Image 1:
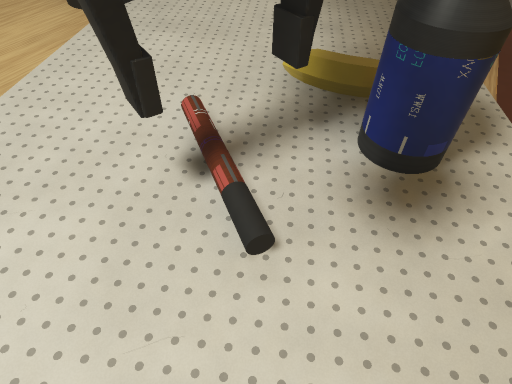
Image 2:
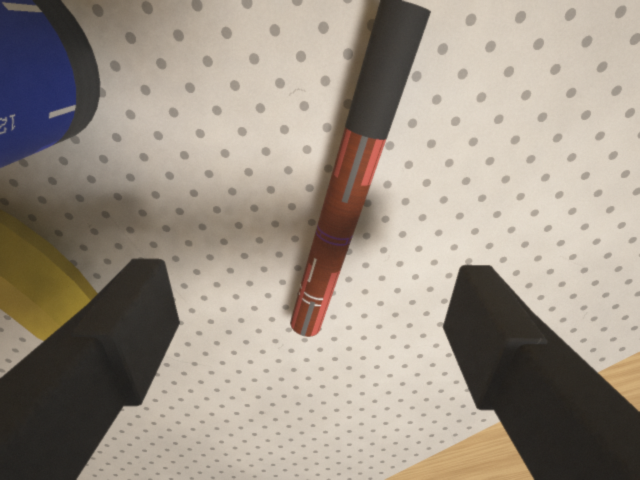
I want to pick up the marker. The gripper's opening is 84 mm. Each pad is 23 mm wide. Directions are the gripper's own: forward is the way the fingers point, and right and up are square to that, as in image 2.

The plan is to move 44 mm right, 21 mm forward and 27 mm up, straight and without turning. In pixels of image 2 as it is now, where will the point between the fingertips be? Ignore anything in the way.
(453, 189)

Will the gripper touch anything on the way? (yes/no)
no
